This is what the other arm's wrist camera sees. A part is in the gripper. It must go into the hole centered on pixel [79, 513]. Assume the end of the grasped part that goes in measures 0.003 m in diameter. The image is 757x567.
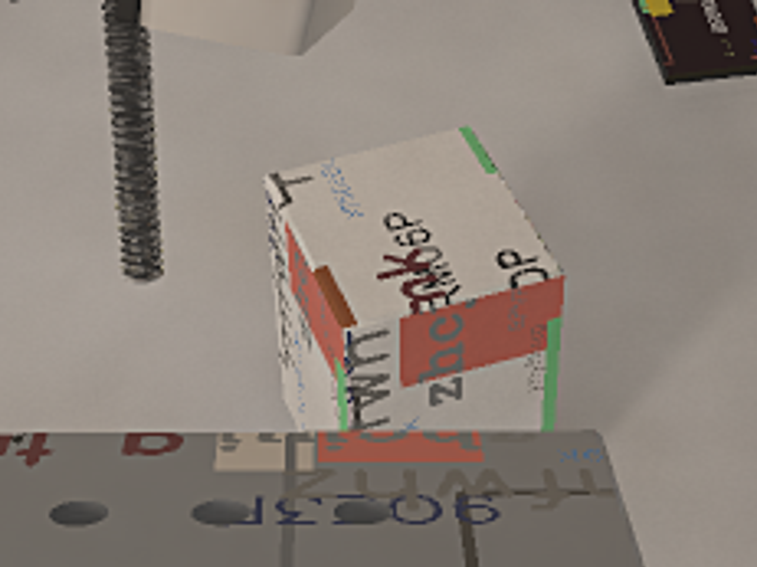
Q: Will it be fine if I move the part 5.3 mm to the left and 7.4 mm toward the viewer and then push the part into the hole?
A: Yes. It's already straight, so go ahead.
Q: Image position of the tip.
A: (142, 276)
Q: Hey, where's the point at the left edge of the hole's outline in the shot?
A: (49, 515)
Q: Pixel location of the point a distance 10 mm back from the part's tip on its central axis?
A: (132, 121)
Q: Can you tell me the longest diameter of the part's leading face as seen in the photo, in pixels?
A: 45 px
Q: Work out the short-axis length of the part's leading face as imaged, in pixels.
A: 15 px
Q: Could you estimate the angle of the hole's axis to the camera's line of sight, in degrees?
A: 65°
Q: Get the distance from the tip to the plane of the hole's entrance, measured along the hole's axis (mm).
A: 13.4 mm
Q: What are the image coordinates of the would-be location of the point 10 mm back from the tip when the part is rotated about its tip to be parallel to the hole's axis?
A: (132, 120)
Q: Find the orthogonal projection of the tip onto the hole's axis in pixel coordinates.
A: (62, 317)
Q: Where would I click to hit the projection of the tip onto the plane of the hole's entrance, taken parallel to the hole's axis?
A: (153, 464)
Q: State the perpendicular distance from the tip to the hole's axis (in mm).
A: 9.1 mm
